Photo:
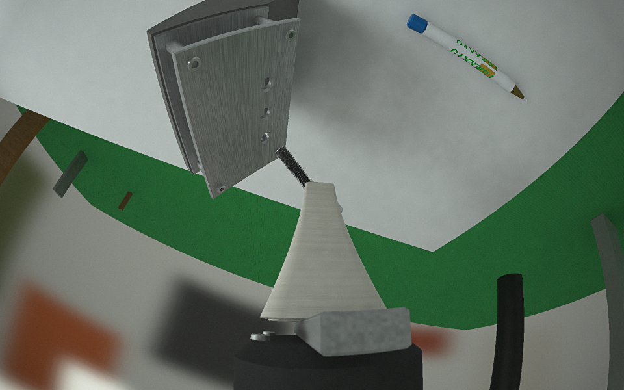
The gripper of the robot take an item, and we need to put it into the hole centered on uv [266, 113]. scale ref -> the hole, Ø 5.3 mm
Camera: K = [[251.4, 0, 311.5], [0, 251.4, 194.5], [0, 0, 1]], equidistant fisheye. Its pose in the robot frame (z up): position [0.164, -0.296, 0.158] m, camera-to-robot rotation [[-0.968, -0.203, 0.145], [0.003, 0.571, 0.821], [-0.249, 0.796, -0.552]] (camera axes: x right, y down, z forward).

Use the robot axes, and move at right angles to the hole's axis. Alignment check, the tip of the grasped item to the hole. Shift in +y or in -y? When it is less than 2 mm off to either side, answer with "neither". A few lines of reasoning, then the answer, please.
Move down in the image ≈ -7.5 mm, along [0.51, 0.49, 0.71]
Move away from the camera ≈ 5.4 mm, along [-0.16, 0.86, -0.48]
y: -7.5 × 0.49 + 5.4 × 0.86 = 1.0 mm
So: neither

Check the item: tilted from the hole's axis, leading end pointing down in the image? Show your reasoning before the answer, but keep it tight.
Leading end at (279, 149)
10 mm back along its center line: (295, 169)
If it were straight, that would be at (296, 165)
The difference has a component of 4.3 px down in the image
At about 2.65 px/mm, that's 4.3 / 2.65 = 1.6 mm
Its rear end leans asin(1.6 / 10) = 9° that way, so its leading end points up in the image
So: no

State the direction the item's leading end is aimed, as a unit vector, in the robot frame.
[0.76, -0.48, -0.44]

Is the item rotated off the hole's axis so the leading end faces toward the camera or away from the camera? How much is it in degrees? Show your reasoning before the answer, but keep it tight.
If it were straight, the item would be seen about 60° from end-on
It's seen about 79° from end-on
Its rear end leans 79 - 60 = 19° away from the camera, so its leading end points toward the camera
So: toward, 19°

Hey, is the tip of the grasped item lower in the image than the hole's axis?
yes

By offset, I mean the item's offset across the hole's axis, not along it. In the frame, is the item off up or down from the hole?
down

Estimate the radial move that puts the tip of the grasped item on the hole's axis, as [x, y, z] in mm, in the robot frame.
[-4.7, 1.0, -7.9]

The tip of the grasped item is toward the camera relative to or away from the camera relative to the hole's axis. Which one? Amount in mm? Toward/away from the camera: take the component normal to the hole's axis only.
toward, 5.4 mm
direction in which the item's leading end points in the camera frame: [-0.62, -0.78, -0.04]
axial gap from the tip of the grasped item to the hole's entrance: 20.6 mm
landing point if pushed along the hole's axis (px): (249, 121)
